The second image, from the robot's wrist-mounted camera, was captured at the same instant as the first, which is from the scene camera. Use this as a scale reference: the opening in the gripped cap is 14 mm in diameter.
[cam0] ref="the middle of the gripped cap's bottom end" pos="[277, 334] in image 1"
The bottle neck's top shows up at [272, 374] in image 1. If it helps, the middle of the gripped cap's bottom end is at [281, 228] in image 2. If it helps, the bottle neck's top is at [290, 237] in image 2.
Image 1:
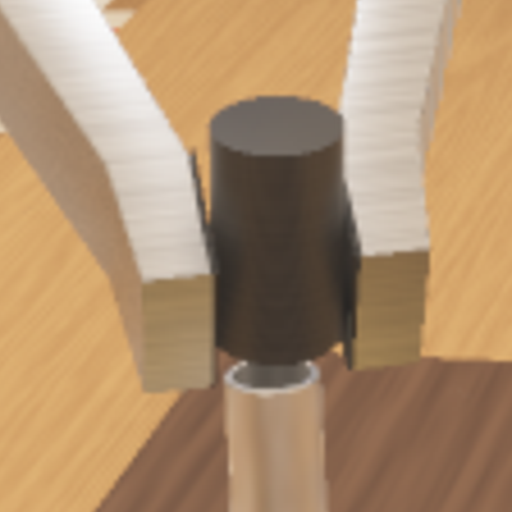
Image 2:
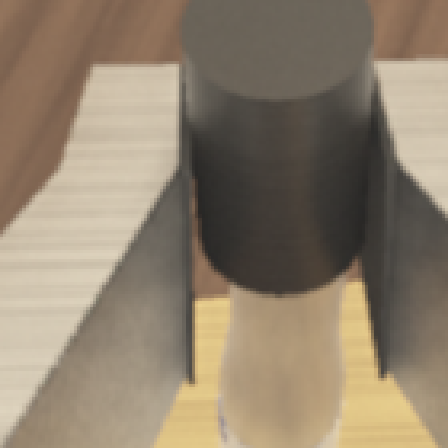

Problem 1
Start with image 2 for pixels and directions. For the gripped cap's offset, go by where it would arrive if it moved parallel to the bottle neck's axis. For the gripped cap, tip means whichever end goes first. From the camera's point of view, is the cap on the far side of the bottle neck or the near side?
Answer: The near side

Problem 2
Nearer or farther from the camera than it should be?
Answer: nearer

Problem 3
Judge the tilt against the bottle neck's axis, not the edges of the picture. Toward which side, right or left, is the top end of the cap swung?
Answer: left

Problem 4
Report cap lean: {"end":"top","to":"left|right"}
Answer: {"end":"top","to":"left"}

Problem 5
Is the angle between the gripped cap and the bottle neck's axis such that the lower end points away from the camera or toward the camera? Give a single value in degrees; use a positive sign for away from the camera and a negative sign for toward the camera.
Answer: -9

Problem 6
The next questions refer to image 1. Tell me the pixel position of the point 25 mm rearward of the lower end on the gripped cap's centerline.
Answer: [277, 157]

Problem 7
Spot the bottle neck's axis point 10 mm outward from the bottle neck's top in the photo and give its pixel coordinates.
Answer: [267, 300]

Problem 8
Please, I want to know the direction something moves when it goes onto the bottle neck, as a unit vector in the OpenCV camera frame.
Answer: [0.07, 0.90, 0.42]

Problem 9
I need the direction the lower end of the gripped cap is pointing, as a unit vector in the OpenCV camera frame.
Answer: [0.03, 0.83, 0.55]

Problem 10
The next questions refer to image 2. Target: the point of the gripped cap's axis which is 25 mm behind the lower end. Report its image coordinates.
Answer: [278, 60]

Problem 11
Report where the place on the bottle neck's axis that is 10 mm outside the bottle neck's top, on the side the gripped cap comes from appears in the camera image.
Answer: [293, 190]

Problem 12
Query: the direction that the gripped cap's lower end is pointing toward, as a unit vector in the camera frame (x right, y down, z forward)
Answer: [0.02, 0.64, 0.77]

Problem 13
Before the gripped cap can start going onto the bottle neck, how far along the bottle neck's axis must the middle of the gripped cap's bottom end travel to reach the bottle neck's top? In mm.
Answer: 4.8 mm

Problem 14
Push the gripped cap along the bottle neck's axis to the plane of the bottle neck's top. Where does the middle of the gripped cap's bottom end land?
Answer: [280, 250]

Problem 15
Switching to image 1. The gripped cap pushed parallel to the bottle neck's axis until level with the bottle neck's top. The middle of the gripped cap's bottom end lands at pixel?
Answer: [278, 369]

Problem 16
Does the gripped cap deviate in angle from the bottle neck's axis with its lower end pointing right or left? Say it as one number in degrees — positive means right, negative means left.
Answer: -3
